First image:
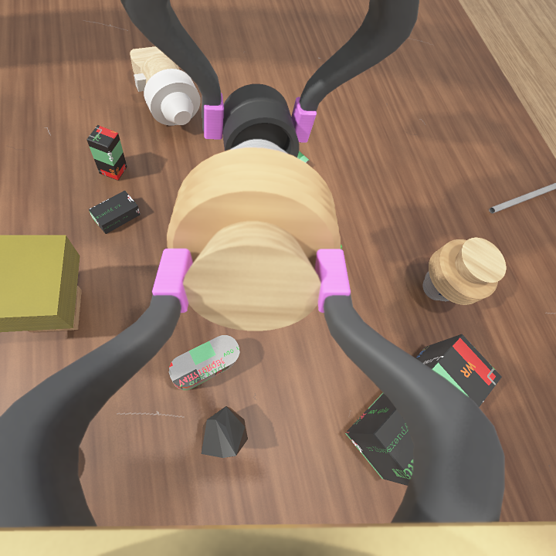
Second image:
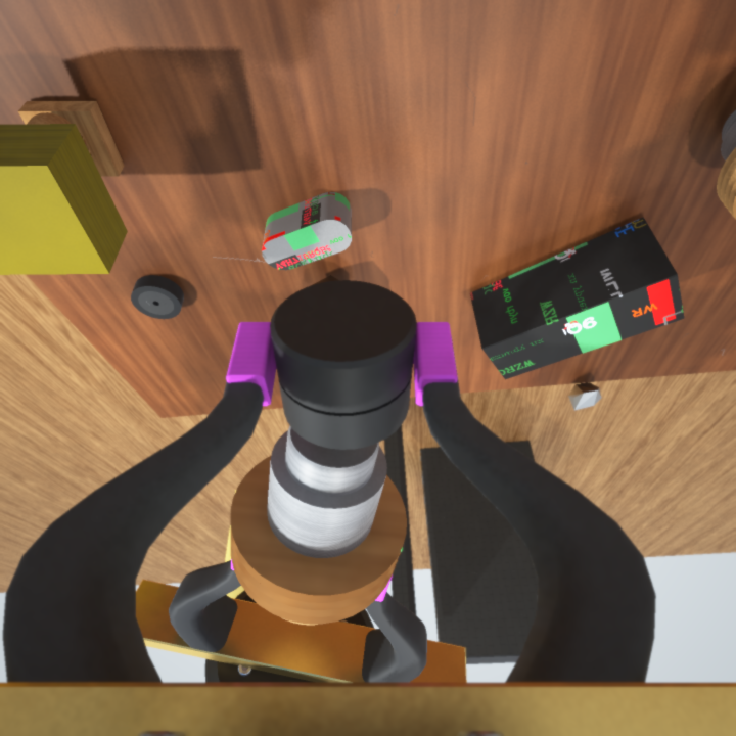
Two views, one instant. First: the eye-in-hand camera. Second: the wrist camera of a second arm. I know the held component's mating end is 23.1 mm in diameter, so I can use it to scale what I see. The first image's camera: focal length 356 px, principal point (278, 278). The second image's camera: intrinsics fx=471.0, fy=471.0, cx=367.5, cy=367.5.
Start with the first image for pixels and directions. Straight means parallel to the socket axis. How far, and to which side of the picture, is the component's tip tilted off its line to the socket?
7° to the right
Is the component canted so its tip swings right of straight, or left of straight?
Right
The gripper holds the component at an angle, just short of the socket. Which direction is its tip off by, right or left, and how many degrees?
Right, 7 degrees
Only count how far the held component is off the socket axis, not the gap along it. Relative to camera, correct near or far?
Far
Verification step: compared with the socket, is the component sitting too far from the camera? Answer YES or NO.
NO
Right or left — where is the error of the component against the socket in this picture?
Left
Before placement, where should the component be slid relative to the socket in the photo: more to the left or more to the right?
It should be slid more to the right.
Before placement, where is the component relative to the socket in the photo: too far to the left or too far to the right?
It's too far to the left.
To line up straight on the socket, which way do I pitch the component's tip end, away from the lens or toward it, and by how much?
Toward the lens, 8°
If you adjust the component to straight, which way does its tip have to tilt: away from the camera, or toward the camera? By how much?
Toward the camera, 8 degrees
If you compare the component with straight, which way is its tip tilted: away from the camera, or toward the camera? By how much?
Away from the camera, 8 degrees
